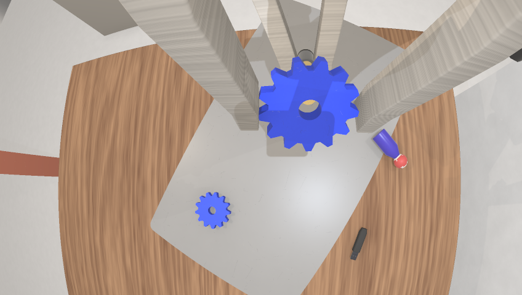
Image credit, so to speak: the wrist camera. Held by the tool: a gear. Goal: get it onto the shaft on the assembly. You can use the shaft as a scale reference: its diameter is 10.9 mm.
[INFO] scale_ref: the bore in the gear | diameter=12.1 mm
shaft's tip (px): (308, 97)
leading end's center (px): (307, 102)
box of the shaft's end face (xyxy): [299, 89, 316, 104]
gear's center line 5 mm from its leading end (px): (309, 107)
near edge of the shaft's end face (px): (307, 89)
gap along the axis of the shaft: 28 mm
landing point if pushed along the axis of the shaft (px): (307, 83)
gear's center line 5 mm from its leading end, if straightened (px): (308, 107)

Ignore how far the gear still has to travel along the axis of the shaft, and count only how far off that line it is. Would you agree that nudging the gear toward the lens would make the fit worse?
Yes

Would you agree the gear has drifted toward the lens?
Yes

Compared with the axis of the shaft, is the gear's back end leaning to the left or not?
no

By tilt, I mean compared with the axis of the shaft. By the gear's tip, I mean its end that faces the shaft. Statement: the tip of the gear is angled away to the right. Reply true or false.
false
